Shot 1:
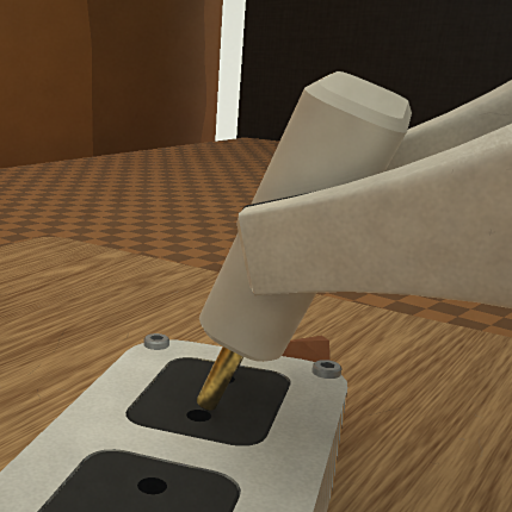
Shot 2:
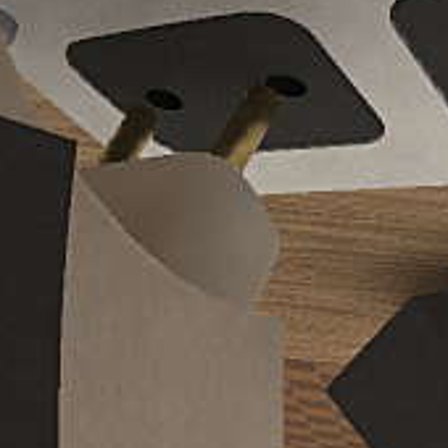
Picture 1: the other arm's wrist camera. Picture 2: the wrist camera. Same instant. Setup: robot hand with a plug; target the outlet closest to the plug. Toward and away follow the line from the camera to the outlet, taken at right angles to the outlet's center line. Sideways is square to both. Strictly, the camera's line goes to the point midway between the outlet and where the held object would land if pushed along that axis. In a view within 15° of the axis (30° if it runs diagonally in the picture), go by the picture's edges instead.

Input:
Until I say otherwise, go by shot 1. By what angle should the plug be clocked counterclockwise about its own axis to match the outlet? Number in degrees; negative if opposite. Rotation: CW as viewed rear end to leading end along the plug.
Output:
-1

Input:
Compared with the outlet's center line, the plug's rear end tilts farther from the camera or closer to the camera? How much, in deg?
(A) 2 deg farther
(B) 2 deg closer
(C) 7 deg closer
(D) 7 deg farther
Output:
C

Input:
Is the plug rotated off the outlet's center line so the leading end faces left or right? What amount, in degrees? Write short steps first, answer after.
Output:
Leading end at (217, 384)
50 mm back along its center line: (325, 172)
If it were straight, that would be at (232, 148)
The difference has a component of 92.9 px right
At about 5.53 px/mm, that's 92.9 / 5.53 = 16.8 mm
Its rear end leans asin(16.8 / 50) = 20° that way, so its leading end points left
Final answer: left, 20 deg

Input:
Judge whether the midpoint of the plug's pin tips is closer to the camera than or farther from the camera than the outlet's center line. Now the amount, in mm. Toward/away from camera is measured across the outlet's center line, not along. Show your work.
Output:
Shot 1: leading end at (217, 384), outlet at (211, 396)
Shot 2: leading end at (202, 106), outlet at (222, 93)
Let g be the gap along the axis, d the offset away from shot 1's camera, and s the offset to the right in shot 1
s ≈ 1.0 mm
In shot 1 it looks 2.6 mm out along the axis: 0.89 g + 0.45 d = 2.6
In shot 2 it looks -1.9 mm across the axis (right is positive): -0.56 d - 0.83 s = -1.9
Solving: g = 2.0 mm, d = 1.9 mm
Final answer: farther, 1.9 mm

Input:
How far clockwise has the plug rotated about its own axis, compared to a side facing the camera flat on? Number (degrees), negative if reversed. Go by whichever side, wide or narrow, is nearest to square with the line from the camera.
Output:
2
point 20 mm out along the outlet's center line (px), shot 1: (217, 309)
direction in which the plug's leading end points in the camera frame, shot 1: [-0.31, 0.79, 0.53]
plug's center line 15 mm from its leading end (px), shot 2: (147, 194)
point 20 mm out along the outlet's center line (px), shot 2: (178, 249)
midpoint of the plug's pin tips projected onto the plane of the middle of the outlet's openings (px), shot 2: (207, 92)
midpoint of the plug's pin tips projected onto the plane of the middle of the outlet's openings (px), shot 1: (216, 392)

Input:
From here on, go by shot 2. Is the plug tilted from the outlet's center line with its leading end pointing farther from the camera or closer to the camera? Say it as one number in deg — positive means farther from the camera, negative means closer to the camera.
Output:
17

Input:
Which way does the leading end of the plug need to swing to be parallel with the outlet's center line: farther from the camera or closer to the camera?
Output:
closer

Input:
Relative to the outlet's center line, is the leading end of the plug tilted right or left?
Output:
right

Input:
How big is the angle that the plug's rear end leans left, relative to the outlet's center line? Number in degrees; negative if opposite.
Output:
13
